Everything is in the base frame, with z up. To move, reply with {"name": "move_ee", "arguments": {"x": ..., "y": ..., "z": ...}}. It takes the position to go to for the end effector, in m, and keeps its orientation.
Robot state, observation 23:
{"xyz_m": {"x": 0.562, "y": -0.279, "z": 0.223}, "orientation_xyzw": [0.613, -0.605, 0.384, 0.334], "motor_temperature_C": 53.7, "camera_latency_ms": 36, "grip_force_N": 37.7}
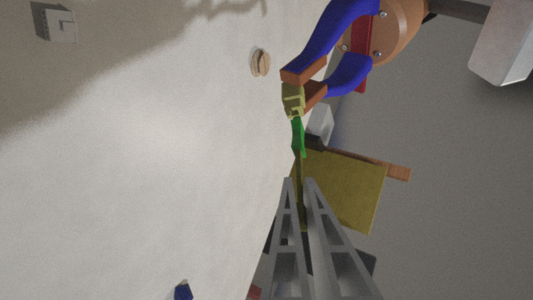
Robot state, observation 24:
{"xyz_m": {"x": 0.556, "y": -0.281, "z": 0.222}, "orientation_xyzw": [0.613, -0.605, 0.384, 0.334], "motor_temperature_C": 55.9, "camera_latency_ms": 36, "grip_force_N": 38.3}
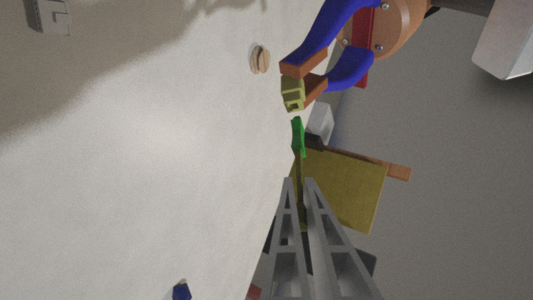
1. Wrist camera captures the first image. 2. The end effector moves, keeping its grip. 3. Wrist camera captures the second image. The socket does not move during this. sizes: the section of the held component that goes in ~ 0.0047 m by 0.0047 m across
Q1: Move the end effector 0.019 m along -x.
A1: {"name": "move_ee", "arguments": {"x": 0.537, "y": -0.281, "z": 0.222}}
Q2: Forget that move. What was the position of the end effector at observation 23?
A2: {"x": 0.562, "y": -0.279, "z": 0.223}
